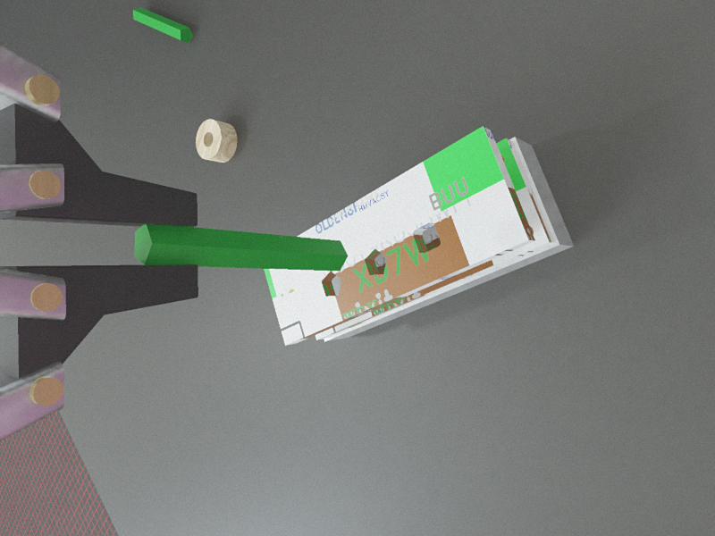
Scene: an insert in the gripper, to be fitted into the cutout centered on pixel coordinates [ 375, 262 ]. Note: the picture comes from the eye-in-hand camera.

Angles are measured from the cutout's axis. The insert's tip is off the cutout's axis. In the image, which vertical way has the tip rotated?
Down
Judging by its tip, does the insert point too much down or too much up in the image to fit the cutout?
down
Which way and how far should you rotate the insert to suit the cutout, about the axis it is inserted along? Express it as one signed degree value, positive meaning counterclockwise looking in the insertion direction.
+22°
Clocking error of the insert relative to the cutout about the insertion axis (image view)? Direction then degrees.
CW 22 deg
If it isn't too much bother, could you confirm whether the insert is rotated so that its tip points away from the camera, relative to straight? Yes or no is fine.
No
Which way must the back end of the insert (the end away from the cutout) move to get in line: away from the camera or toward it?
Toward it
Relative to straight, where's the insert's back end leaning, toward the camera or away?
It's leaning away from the camera.
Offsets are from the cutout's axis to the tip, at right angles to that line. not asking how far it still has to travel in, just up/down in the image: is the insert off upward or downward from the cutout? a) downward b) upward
b
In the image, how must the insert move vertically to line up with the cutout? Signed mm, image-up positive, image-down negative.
-1.9 mm
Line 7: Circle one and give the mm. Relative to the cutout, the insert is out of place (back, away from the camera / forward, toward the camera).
Forward, toward the camera, 10.1 mm
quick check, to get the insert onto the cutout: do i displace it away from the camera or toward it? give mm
away from the camera, 10.1 mm
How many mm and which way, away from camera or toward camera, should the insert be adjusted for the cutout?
10.1 mm away from the camera.
